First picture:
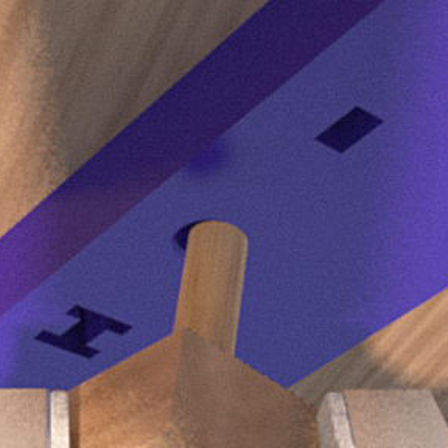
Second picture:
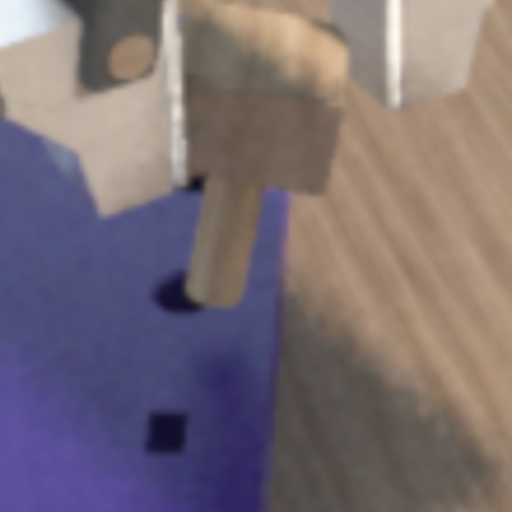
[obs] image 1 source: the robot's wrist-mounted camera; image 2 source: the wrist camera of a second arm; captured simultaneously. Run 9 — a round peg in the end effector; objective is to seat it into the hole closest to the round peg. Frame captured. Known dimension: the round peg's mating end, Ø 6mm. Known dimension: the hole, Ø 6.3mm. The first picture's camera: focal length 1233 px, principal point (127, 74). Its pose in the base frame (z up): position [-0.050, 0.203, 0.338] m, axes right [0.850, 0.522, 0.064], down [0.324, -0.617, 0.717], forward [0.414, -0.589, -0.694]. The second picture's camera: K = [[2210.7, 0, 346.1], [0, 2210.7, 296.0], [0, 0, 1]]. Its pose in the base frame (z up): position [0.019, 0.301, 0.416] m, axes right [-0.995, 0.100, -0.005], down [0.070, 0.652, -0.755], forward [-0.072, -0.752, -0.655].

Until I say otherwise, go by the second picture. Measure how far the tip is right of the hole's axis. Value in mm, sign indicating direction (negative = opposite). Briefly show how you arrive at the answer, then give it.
Tip at (214, 291), hole at (183, 291)
Gap along the axis ≈ 5.3 mm
Pushed straight in, it lands at (216, 328)
Its miss has a component of 30.9 px right
Scale that way ≈ 9.25 px/mm
Offset = 30.9 / 9.25 = 3.3 mm
=> 3.3
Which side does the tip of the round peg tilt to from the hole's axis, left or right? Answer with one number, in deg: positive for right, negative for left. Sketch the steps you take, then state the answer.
Tip at (214, 291)
20 mm back along its center line: (246, 129)
If it were straight, that would be at (205, 139)
The difference has a component of 41.6 px right
At about 9.98 px/mm, that's 41.6 / 9.98 = 4.2 mm
Its rear end leans asin(4.2 / 20) = 12° that way, so its tip points left
=> -12
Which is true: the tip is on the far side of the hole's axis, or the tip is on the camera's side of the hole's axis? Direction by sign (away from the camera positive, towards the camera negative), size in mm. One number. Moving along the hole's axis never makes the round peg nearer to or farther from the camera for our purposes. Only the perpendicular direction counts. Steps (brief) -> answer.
The second picture: tip at (214, 291), hole at (183, 291)
The first picture: tip at (218, 240), hole at (204, 240)
Let g be the gap along the axis, d the offset away from the second picture's camera, and s the offset to the right in the second picture
s ≈ 3.3 mm
In the second picture it looks -0.1 mm out along the axis: 0.76 g + 0.65 d - 0.01 s = -0.1
In the first picture it looks 1.4 mm across the axis (right is positive): -0.63 d - 0.78 s = 1.4
Solving: g = 5.3 mm, d = -6.3 mm
=> -6.3
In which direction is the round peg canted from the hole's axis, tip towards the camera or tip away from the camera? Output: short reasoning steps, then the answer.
If it were straight, the round peg would be seen about 49° from end-on
It's seen about 56° from end-on
Its rear end leans 56 - 49 = 7° away from the camera, so its tip points towards the camera
=> towards
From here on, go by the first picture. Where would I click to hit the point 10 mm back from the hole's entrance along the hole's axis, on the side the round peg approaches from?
(214, 318)
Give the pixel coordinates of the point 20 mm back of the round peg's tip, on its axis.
(193, 413)
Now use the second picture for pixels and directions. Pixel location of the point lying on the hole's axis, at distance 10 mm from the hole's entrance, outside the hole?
(178, 220)
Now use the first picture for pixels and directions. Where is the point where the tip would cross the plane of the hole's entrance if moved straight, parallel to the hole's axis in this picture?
(212, 199)
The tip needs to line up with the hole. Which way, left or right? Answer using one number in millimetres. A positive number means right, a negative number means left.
-1.4
